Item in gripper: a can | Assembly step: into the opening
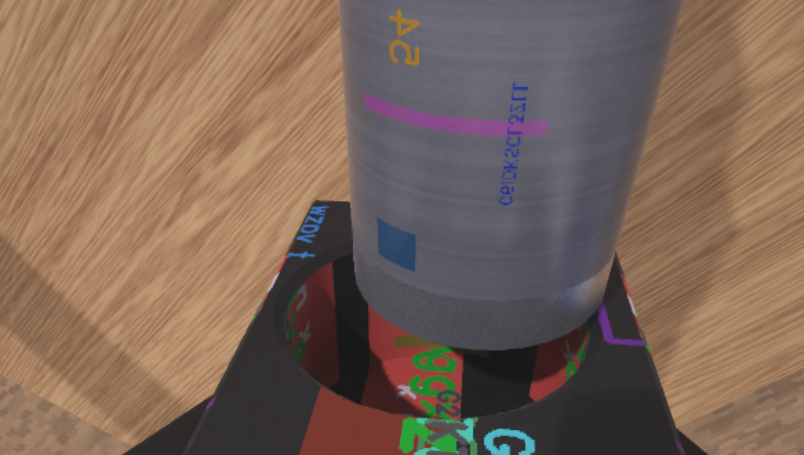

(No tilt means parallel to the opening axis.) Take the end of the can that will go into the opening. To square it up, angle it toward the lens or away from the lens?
Toward the lens

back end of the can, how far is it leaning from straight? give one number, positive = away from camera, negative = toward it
-5°

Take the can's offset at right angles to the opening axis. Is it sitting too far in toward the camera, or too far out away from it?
Too far out away from it

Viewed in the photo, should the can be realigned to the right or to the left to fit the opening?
Left
